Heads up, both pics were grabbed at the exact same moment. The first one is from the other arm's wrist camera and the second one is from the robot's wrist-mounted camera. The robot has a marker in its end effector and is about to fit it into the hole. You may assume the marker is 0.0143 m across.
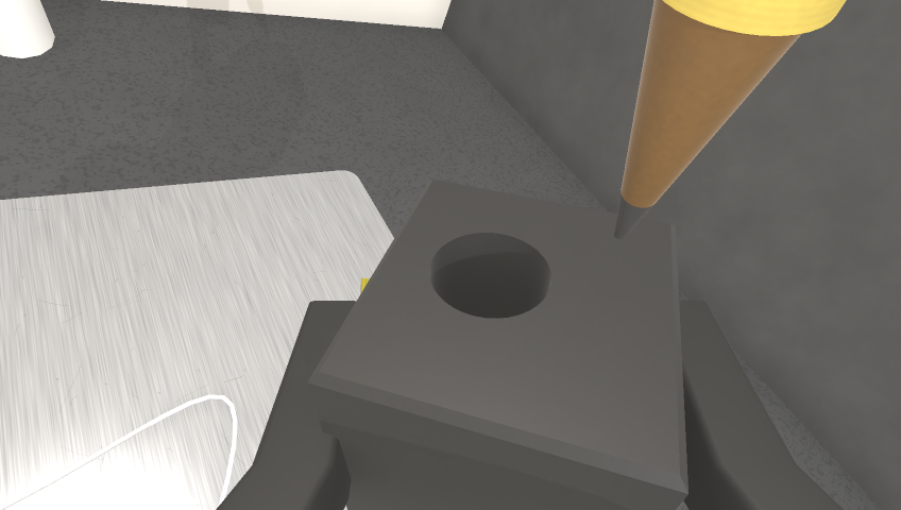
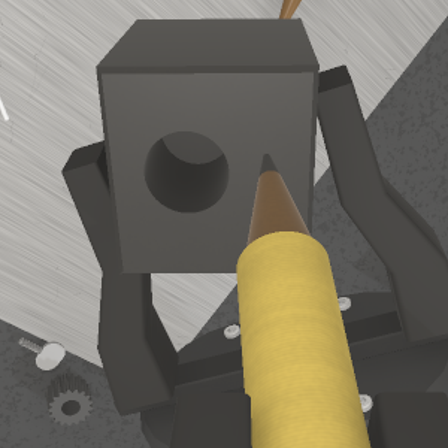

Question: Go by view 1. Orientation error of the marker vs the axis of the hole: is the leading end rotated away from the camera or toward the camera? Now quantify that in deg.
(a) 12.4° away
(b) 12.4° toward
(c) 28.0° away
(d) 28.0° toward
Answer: a
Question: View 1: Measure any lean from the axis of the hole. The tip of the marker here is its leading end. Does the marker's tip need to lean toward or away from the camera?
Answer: It needs to lean toward the camera.
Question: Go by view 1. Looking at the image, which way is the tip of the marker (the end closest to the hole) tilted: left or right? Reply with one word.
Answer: left
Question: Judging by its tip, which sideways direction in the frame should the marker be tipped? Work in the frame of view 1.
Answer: Right
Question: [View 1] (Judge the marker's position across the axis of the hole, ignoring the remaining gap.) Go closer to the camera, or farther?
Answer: Closer.
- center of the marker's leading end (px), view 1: [619, 235]
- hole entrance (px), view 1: [490, 271]
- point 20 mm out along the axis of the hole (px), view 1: [502, 144]
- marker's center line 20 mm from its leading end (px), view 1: [677, 113]
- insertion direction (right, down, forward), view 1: [-0.02, 0.74, 0.67]
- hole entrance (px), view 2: [186, 173]
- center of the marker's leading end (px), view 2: [266, 157]
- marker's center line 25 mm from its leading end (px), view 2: [278, 238]
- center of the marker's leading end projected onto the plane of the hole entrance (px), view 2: [266, 146]
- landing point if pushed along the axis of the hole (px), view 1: [608, 270]
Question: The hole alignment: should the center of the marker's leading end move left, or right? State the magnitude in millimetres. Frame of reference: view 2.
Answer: 15 mm left
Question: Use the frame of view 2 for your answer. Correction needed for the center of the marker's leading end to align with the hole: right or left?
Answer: left
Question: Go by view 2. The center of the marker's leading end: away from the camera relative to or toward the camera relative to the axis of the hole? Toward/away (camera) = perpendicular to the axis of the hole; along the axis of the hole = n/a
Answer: toward
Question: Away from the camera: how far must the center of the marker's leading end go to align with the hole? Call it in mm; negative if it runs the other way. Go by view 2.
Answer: 7
